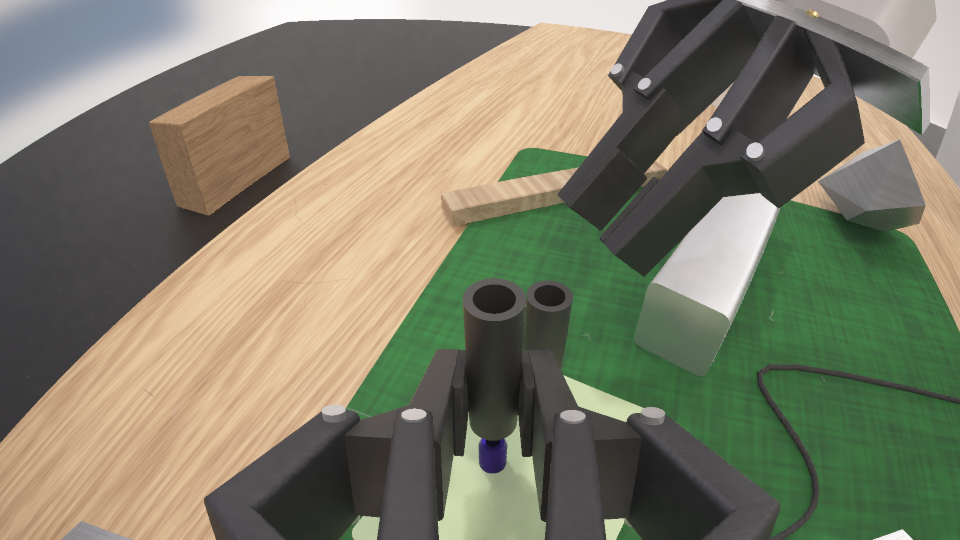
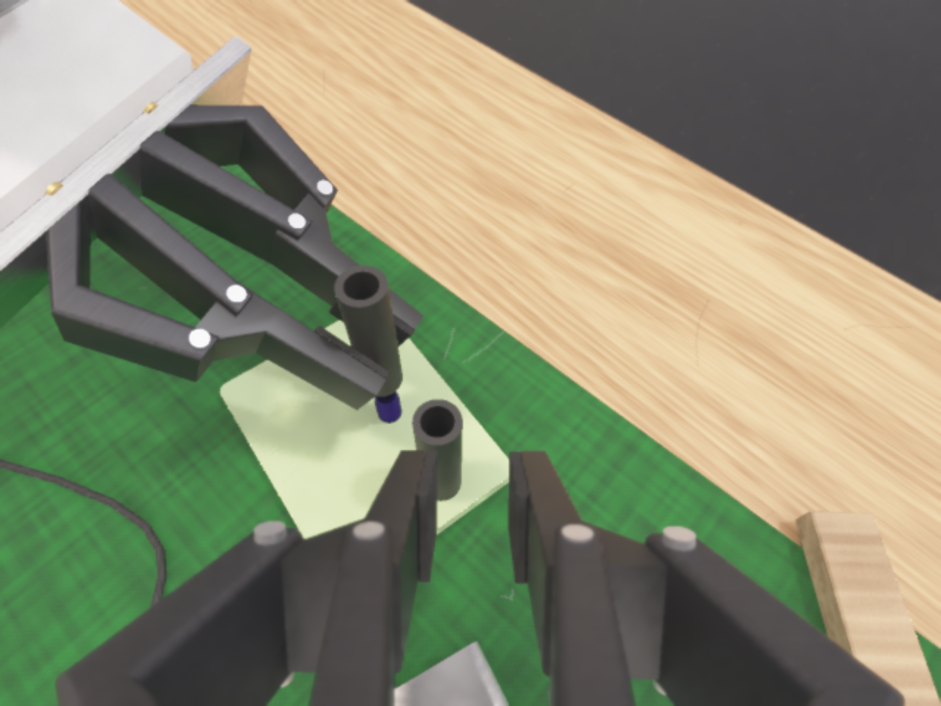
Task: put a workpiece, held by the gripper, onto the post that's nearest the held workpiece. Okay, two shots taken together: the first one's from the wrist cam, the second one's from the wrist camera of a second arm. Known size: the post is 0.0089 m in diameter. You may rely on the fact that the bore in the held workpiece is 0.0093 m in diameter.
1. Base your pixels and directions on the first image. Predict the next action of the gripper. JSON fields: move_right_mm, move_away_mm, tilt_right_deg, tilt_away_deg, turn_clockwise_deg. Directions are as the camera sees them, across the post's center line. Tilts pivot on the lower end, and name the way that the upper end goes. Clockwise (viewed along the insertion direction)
{"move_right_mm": 0.0, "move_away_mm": 0.0, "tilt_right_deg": 0, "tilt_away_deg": 0, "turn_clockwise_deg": 0}
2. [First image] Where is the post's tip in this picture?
(493, 440)
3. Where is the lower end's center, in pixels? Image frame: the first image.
(493, 420)
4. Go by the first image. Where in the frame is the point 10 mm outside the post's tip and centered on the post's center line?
(493, 423)
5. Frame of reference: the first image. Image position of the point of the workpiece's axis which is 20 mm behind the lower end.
(493, 377)
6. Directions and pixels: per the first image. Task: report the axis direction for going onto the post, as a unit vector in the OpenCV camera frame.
[0.01, 0.77, 0.63]
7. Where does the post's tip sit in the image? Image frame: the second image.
(385, 394)
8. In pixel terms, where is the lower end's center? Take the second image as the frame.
(382, 378)
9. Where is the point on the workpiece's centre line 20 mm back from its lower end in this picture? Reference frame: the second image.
(374, 344)
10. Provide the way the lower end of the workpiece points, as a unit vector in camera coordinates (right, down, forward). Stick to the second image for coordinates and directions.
[0.00, 0.53, 0.85]
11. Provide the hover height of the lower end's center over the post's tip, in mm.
11
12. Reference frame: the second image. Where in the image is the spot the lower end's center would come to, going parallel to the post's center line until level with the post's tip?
(385, 394)
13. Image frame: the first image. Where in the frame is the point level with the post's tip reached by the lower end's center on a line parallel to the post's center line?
(492, 440)
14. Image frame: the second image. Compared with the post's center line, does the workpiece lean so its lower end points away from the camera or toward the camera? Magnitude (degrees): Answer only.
0.3° toward
